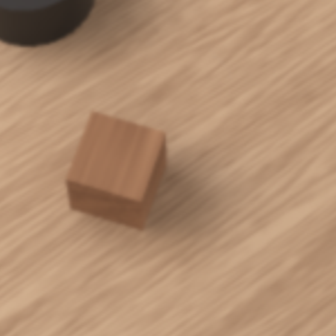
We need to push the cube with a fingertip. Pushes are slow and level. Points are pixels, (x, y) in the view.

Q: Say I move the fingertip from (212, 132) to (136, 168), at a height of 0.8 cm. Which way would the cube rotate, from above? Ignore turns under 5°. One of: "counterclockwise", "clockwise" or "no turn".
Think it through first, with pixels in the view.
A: In the view, it goes mostly left.
The center of mass is at (117, 171). Projected to the push's height, it's at (118, 179).
The push's line passes through the center of mass.
Pushing left, through the center of mass, slides it with almost no turn.
Answer: no turn
